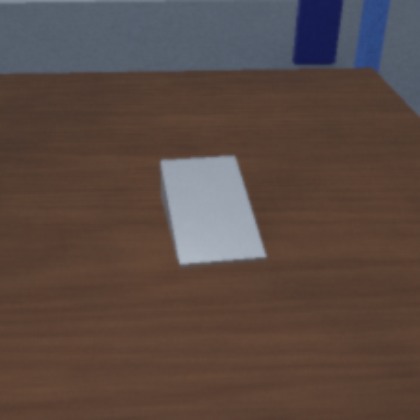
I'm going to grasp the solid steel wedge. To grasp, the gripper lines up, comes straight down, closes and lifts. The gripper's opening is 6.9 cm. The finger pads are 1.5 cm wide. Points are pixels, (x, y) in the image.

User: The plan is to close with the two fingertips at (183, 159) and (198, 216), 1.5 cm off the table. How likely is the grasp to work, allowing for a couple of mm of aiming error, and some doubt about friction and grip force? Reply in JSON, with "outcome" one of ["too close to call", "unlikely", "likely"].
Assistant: {"outcome": "unlikely"}
